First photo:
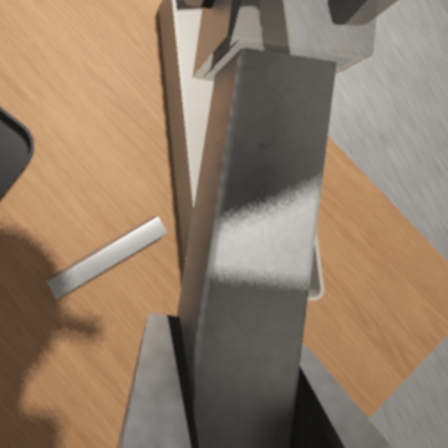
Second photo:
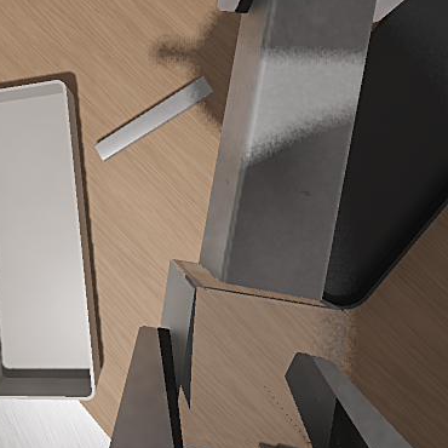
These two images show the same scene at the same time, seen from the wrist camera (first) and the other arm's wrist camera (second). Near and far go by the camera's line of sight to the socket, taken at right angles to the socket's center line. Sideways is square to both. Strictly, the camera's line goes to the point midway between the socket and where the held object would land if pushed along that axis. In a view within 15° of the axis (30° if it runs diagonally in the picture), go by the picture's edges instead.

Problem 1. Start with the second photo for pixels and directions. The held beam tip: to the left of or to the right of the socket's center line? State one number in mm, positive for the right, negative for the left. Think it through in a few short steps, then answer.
Tip at (253, 279), socket at (244, 280)
Gap along the axis ≈ 0.9 mm
Pushed straight in, it lands at (252, 284)
Its miss has a component of 8.4 px to the right
Scale that way ≈ 6.58 px/mm
Offset = 8.4 / 6.58 = 1.3 mm
=> 1.3
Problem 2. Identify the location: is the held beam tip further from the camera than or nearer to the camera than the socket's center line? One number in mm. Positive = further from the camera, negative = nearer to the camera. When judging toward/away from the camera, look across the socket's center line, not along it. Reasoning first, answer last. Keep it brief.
The second photo: tip at (253, 279), socket at (244, 280)
The first photo: tip at (269, 70), socket at (268, 69)
Let g be the gap along the axis, d the offset away from the second photo's camera, and s the offset to the right in the second photo
s ≈ 1.3 mm
In the second photo it looks 0.6 mm out along the axis: 0.98 g + 0.18 d = 0.6
In the first photo it looks 0.2 mm across the axis (right is positive): -0.66 d - 0.75 s = 0.2
Solving: g = 0.9 mm, d = -1.8 mm
=> -1.8
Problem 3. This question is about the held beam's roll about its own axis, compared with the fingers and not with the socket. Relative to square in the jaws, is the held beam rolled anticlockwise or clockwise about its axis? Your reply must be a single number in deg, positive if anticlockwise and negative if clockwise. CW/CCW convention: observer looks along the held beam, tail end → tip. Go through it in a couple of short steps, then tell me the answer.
Across its tip, its midline runs from (207, 270) to (299, 287)
Square in the fingers, that would run from (207, 270) to (299, 287)
So it's rolled about 0°
=> 0
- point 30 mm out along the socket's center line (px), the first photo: (248, 234)
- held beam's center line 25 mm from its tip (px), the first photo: (249, 209)
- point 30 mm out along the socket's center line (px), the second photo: (270, 108)
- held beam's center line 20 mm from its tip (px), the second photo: (274, 161)
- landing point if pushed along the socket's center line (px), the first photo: (269, 65)
